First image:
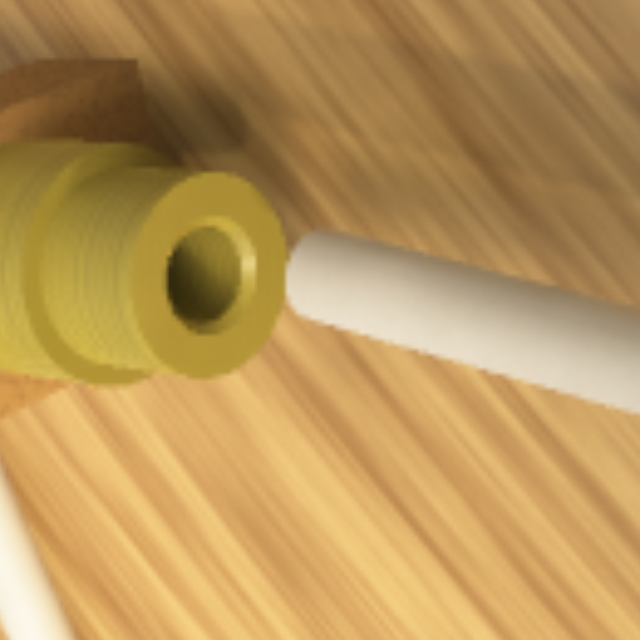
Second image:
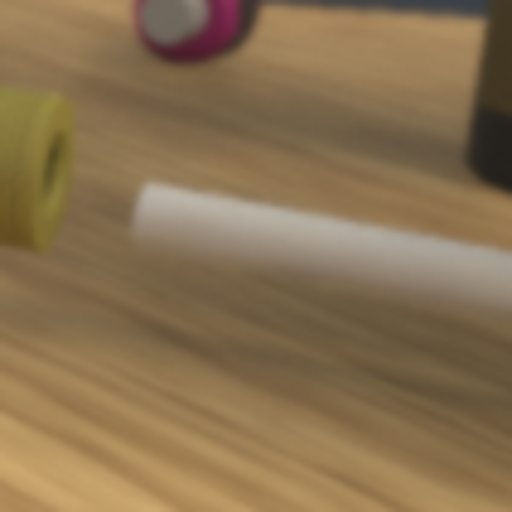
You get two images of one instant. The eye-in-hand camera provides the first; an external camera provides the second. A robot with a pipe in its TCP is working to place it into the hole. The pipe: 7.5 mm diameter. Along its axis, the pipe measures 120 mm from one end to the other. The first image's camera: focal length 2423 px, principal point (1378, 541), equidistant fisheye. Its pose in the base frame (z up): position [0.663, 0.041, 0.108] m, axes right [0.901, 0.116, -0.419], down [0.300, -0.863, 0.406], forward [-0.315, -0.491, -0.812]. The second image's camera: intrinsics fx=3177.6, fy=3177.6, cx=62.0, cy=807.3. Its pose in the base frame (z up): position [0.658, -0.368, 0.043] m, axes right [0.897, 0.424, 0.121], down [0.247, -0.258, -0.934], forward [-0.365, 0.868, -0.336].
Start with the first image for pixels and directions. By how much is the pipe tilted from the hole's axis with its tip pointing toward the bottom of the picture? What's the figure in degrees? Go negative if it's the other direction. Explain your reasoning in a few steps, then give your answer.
Tip at (318, 273)
30 mm back along its center line: (586, 346)
If it were straight, that would be at (578, 301)
The difference has a component of 44.1 px toward the bottom of the picture
At about 13.51 px/mm, that's 44.1 / 13.51 = 3.3 mm
Its back end leans asin(3.3 / 30) = 6° that way, so its tip points toward the top of the picture
Answer: -6

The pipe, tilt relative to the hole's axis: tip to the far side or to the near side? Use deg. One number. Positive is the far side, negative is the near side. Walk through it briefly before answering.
If it were straight, the pipe would be seen about 41° from end-on
It's seen about 44° from end-on
Its back end leans 44 - 41 = 3° to the far side, so its tip points to the near side
Answer: -3

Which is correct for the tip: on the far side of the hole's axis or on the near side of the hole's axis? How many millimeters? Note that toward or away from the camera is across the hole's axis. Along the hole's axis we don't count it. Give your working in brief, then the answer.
The first image: tip at (318, 273), hole at (211, 275)
The second image: tip at (145, 217), hole at (54, 175)
Let g be the gap along the axis, d the offset away from the first image's camera, and s the offset downward in the first image
s ≈ -1.1 mm
In the first image it looks 8.9 mm out along the axis: 0.62 g + 0.79 d = 8.9
In the second image it looks 10.7 mm out along the axis: 0.97 g - 0.06 d - 0.23 s = 10.7
Solving: g = 10.9 mm, d = 2.7 mm
Answer: far side, 2.7 mm
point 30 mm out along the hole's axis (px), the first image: (450, 302)
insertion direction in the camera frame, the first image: [-0.91, -0.14, 0.40]
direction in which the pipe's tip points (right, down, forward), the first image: [-0.91, -0.24, 0.34]
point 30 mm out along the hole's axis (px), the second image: (316, 218)
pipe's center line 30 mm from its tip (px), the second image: (402, 268)
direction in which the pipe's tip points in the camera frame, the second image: [-0.92, -0.24, 0.31]
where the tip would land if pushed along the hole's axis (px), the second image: (50, 202)
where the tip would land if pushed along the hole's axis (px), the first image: (237, 264)

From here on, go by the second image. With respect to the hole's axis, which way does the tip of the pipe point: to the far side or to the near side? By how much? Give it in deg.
far side, 7°

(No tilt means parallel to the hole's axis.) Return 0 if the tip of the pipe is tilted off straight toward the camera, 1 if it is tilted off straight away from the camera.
1

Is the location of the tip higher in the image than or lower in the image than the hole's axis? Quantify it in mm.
lower, 3.0 mm

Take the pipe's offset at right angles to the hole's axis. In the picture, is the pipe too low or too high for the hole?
It's too low in the picture.
